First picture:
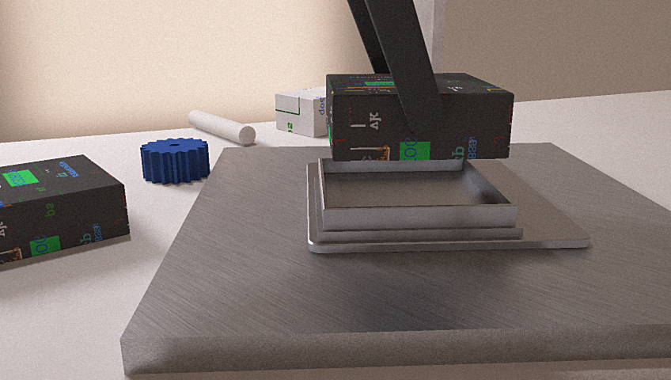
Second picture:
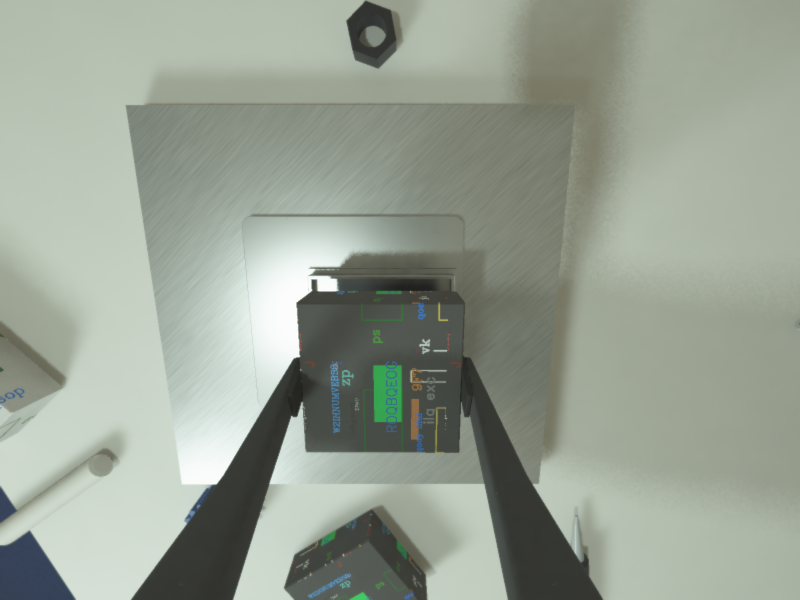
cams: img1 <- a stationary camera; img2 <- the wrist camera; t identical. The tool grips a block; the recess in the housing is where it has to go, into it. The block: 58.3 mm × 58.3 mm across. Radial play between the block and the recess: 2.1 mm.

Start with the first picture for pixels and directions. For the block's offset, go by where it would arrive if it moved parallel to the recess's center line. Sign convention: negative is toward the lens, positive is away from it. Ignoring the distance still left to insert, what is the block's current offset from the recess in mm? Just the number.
-1.8
